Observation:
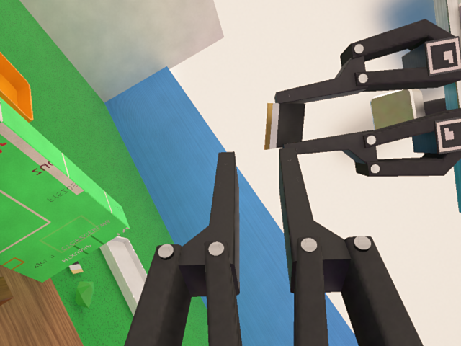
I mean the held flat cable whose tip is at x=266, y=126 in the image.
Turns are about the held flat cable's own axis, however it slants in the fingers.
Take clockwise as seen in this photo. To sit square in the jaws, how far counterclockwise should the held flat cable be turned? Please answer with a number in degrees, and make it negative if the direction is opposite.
15
